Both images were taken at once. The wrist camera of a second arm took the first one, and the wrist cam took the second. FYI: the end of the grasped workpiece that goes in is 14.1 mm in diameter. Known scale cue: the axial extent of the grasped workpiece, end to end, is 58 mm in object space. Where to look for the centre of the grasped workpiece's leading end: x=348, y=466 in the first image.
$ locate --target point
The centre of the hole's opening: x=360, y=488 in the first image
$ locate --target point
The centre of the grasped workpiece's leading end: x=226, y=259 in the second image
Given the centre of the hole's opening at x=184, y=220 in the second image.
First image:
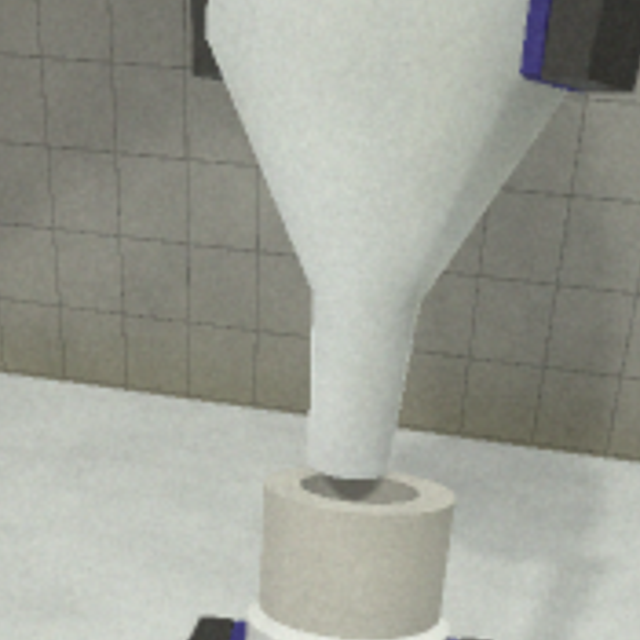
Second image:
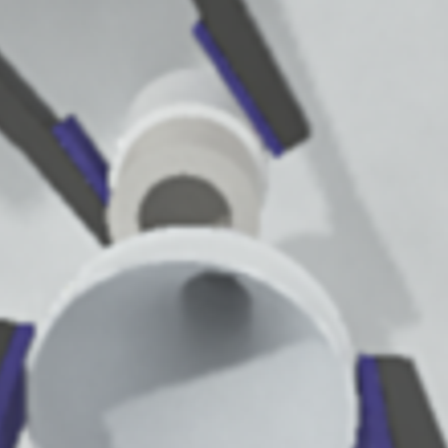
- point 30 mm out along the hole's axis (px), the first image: x=382, y=240
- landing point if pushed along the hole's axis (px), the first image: x=347, y=470
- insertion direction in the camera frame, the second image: [0.03, -0.54, 0.84]
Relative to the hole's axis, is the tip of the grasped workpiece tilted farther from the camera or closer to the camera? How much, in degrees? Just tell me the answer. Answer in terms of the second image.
farther, 3°
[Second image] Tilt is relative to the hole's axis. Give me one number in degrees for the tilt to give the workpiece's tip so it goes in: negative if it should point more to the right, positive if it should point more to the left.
+4°
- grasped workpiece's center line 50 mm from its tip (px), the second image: x=194, y=386
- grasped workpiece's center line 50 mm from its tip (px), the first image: x=393, y=44
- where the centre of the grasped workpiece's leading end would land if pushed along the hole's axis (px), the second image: x=226, y=258
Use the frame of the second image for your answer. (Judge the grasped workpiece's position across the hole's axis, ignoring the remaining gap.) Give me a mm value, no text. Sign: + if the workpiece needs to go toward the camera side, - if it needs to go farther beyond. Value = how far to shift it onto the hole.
6.2
